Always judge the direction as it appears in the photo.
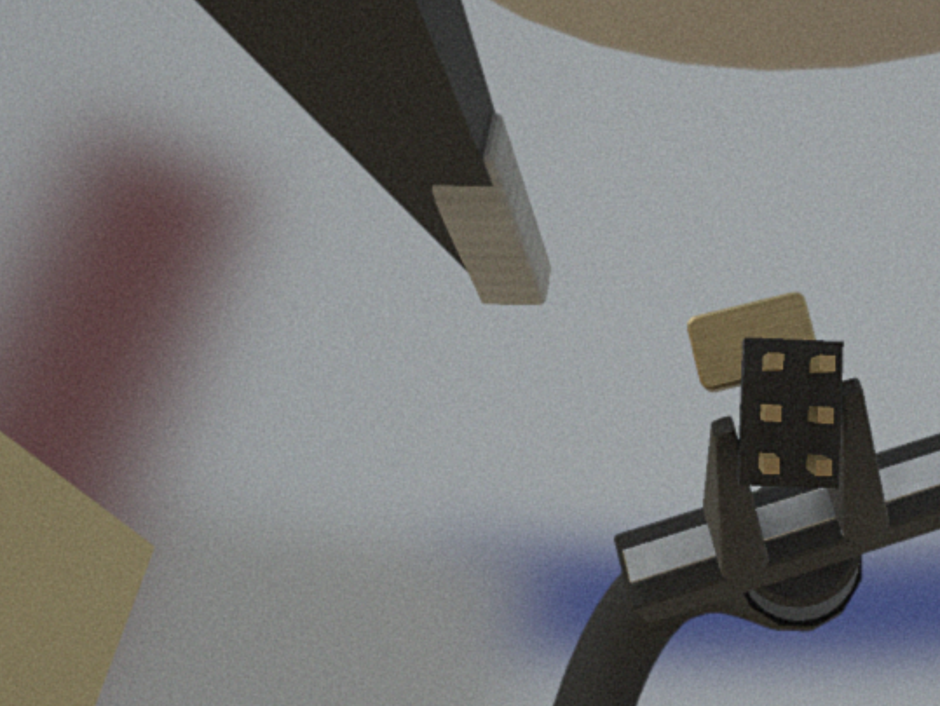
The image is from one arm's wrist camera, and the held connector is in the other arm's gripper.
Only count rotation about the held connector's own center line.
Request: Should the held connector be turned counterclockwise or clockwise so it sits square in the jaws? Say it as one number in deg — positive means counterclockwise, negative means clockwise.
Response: 19.0
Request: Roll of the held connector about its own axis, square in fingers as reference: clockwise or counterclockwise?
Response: clockwise
